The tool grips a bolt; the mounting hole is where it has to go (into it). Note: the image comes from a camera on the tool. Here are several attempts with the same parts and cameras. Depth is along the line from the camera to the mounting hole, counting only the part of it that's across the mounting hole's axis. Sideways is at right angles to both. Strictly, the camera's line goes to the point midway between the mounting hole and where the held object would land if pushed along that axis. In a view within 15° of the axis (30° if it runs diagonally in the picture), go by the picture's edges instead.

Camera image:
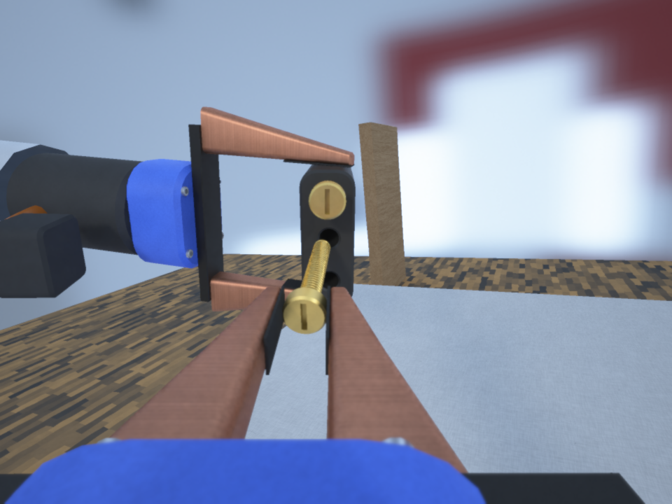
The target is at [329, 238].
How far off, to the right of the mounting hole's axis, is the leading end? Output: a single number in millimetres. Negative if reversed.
-2.7
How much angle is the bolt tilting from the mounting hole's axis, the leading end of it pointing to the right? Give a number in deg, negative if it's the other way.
2.7
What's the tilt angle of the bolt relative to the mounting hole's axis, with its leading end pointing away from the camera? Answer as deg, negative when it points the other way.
-6.7
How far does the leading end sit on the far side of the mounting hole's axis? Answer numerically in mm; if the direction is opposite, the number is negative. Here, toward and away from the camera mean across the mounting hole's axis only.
2.7

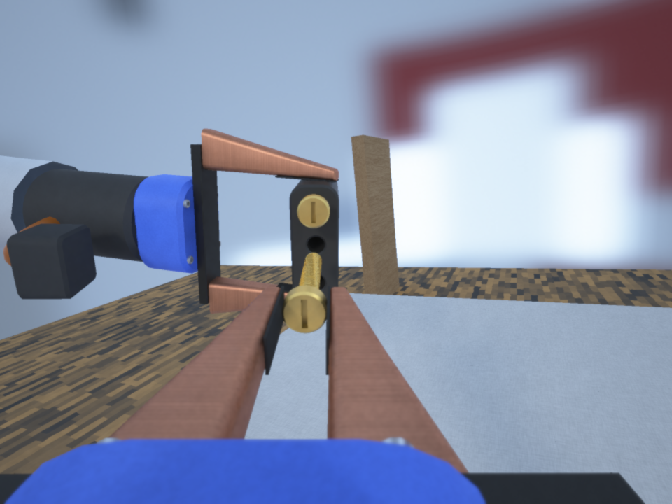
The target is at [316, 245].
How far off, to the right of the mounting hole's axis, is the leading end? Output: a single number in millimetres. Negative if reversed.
0.0
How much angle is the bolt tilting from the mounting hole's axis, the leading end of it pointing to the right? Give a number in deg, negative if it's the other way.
0.0
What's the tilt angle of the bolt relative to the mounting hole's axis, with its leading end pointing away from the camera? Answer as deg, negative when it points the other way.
0.0
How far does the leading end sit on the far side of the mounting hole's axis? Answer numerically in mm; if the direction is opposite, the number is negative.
0.0

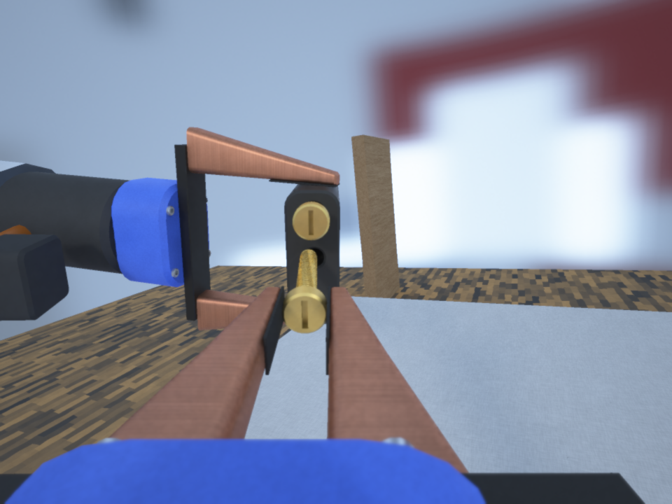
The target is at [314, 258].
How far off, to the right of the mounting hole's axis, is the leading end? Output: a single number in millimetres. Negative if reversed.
-2.8
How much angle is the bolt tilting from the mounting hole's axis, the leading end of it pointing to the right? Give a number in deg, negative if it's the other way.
-2.8
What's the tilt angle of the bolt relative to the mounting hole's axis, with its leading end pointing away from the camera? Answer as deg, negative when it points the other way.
-1.5
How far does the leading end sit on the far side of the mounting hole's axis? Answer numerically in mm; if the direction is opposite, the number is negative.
-1.0

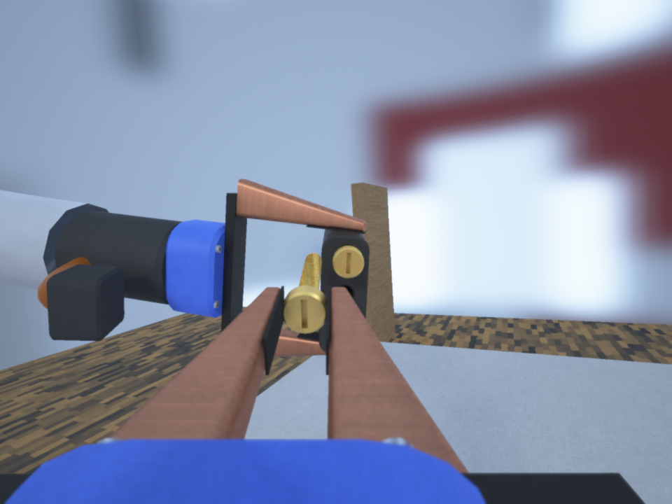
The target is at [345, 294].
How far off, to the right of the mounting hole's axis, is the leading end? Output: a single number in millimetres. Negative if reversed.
-15.9
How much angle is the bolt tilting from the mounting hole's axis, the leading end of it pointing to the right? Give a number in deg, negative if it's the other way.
0.3
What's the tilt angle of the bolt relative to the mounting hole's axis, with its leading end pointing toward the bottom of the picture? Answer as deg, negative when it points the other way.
-6.7
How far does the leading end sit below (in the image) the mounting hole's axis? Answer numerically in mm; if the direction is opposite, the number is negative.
-24.2

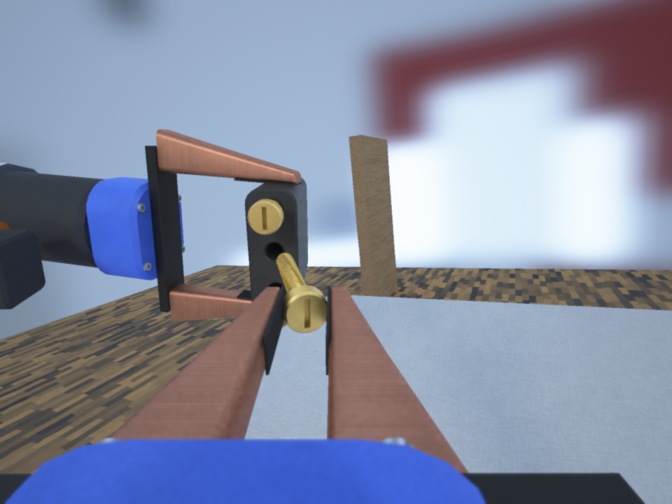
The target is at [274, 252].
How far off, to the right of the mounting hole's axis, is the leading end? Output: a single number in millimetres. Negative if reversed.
6.4
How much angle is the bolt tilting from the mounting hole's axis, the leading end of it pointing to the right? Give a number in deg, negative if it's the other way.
-13.4
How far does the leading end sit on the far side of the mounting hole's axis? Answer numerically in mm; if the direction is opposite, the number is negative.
-4.3
